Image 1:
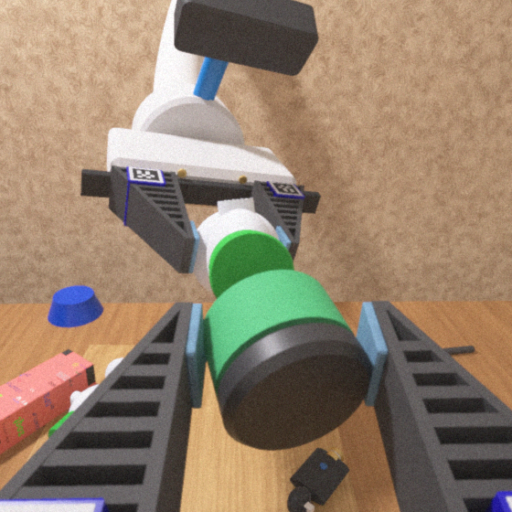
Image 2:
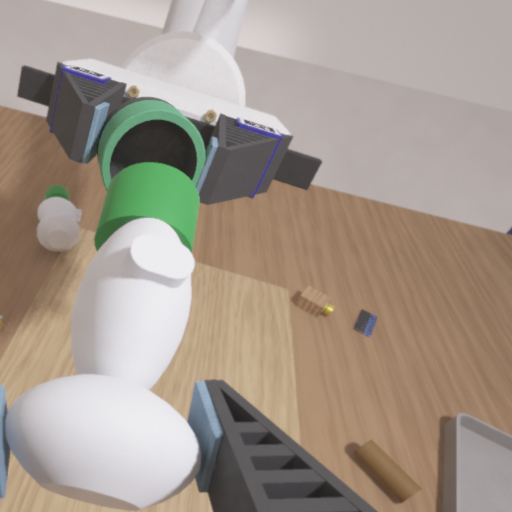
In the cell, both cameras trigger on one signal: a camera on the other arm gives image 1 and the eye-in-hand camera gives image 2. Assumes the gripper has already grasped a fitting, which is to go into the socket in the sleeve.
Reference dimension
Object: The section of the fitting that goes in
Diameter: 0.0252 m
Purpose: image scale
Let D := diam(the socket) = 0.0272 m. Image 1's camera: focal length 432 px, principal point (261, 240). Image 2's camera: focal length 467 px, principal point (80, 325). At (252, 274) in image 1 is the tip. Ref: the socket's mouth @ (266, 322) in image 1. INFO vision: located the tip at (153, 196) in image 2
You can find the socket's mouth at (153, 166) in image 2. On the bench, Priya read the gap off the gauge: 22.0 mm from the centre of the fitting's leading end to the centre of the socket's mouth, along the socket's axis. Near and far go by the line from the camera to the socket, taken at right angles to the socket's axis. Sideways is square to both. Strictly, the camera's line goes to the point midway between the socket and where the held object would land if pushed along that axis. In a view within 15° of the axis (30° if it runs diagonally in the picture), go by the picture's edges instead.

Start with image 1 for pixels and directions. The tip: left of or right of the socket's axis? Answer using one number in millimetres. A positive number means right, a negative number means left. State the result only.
+1.9
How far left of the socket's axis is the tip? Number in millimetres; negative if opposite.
-1.9
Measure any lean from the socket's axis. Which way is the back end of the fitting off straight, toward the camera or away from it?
Away from the camera, by 32°.
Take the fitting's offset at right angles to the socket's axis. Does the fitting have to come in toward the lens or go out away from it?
in
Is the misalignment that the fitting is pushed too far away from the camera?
Yes
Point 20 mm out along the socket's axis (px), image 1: (244, 273)
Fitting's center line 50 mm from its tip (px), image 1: (239, 258)
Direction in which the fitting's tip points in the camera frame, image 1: [0.13, 0.05, -0.99]
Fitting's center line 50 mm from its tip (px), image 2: (117, 361)
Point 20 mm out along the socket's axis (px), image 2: (164, 187)
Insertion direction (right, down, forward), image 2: [-0.03, -0.57, 0.82]
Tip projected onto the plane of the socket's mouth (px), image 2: (141, 172)
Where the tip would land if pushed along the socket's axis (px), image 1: (277, 327)
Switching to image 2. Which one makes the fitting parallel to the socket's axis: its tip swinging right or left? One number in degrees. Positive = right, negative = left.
-27
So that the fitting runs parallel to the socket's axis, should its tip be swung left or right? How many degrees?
Left, 27°
